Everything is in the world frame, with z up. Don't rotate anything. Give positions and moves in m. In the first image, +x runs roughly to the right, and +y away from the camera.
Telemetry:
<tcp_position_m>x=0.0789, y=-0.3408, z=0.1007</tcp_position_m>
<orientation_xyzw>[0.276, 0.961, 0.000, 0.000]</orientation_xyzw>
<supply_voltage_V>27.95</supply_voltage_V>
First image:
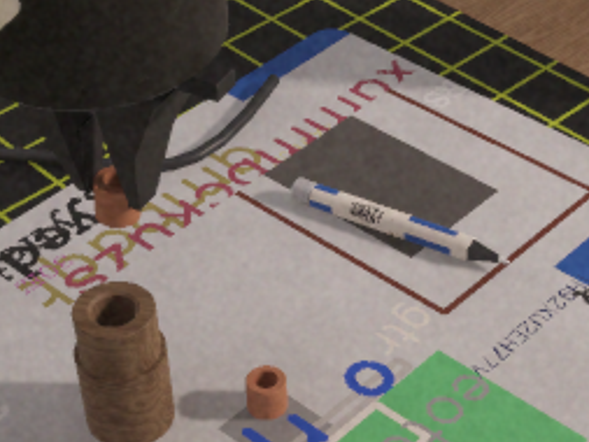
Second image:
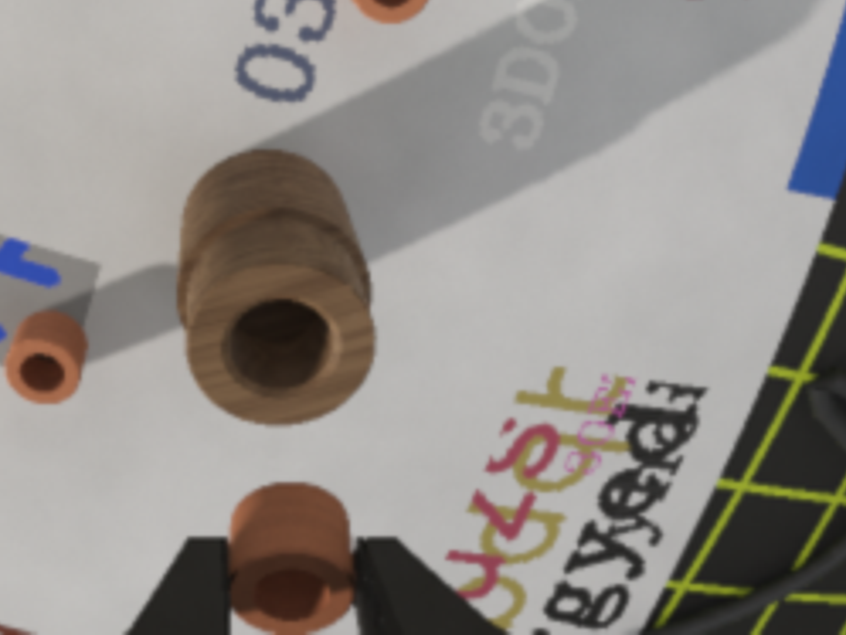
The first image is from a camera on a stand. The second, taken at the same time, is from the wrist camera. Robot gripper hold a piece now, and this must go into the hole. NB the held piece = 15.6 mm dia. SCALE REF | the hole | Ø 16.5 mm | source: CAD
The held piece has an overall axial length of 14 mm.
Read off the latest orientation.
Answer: [0.276, 0.961, 0.000, 0.000]
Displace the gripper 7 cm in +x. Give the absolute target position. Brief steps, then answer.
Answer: Now at x=0.0789, y=-0.3408, z=0.1007
Move by x=0.0700, y=0.0000, z=0.0000
x: 0.0789 + 0.0700 = 0.1489
y: -0.3408 + 0.0000 = -0.3408
z: 0.1007 + 0.0000 = 0.1007
Final answer: x=0.1489, y=-0.3408, z=0.1007
